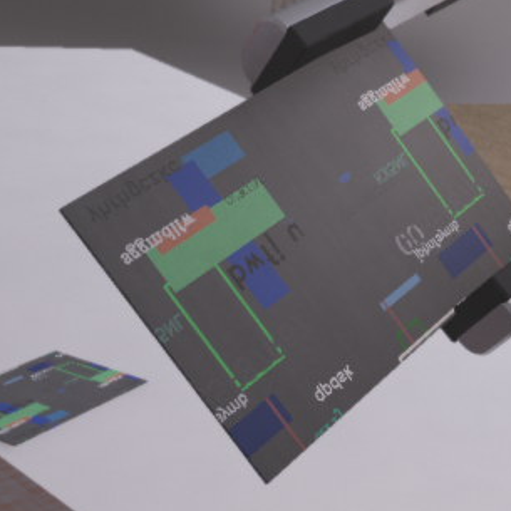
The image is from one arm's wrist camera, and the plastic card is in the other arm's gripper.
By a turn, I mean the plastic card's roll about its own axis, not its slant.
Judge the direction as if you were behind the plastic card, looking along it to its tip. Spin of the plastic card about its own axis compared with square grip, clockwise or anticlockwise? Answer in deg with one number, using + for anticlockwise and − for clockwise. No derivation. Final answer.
8
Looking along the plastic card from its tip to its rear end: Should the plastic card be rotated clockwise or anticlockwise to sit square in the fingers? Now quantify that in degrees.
Anticlockwise, 8°
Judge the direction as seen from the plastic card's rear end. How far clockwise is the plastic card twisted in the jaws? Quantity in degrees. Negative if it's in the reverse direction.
-8
